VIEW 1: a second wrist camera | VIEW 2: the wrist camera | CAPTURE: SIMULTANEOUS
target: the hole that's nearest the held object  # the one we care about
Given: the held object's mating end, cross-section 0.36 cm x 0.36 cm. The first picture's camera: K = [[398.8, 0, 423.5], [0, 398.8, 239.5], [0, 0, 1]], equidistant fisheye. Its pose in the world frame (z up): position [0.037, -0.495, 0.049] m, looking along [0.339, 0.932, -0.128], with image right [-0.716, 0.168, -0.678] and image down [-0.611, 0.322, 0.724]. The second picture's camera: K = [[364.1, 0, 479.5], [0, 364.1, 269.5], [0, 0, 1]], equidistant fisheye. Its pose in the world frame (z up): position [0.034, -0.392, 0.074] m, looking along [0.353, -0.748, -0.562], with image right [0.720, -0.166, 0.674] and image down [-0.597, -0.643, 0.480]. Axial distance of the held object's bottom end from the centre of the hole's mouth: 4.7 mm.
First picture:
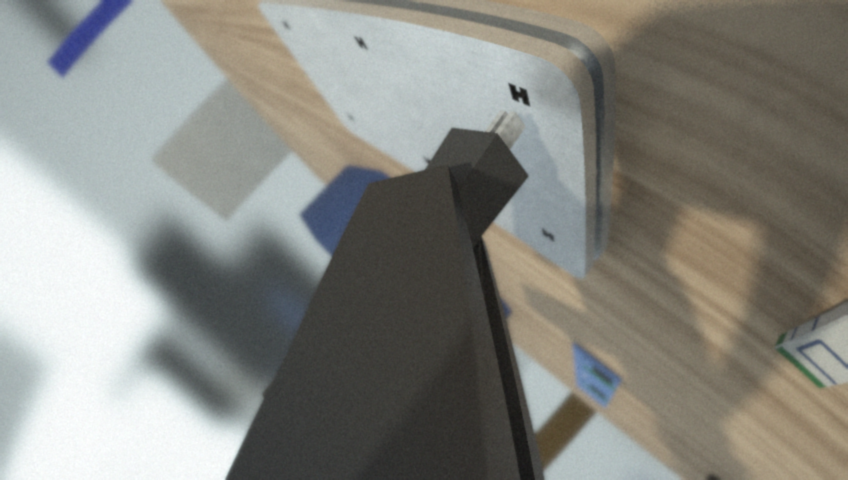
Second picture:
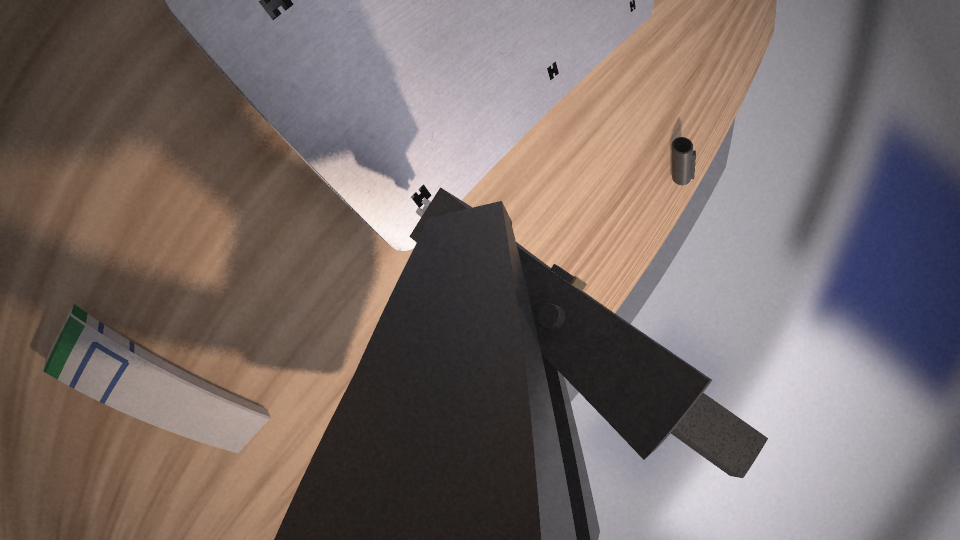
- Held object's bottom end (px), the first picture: (513, 118)
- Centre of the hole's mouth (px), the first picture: (519, 94)
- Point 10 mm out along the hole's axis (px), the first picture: (483, 130)
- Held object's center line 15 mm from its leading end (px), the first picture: (464, 187)
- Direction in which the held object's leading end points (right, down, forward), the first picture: [0.58, -0.81, 0.10]
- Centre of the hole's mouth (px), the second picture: (421, 196)
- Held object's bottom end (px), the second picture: (425, 208)
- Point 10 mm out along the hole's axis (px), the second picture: (448, 212)
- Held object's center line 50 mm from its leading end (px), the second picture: (612, 359)
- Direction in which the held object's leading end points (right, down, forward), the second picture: [-0.57, -0.49, 0.65]
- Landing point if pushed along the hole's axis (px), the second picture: (413, 200)
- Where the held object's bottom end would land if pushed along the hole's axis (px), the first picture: (529, 101)
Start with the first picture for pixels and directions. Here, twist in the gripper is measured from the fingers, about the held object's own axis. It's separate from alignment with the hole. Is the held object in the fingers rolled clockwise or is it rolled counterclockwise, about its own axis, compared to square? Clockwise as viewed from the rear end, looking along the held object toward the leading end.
Counterclockwise
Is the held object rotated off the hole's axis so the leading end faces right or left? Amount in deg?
Left, 8°
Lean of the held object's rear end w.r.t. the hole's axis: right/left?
Right
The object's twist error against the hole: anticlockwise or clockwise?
The twist error is anticlockwise.
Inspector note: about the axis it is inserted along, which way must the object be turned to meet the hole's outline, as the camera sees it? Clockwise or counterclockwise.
clockwise
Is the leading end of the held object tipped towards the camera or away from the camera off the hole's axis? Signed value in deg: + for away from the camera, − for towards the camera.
-1
